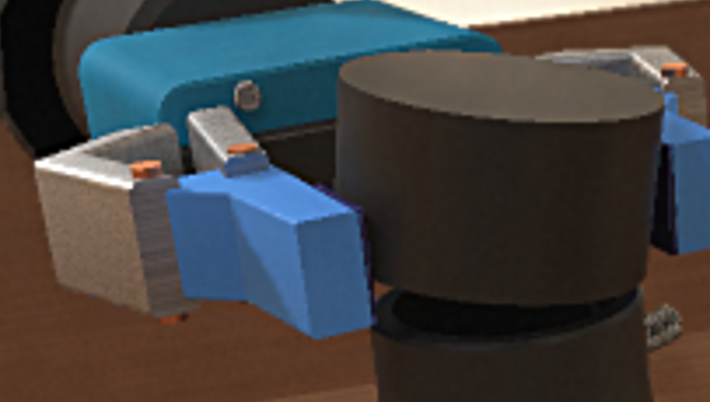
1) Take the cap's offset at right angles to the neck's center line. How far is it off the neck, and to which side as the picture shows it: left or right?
1.6 mm to the left
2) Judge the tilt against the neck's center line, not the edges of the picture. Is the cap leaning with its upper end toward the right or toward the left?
Its upper end is leaning toward the right.
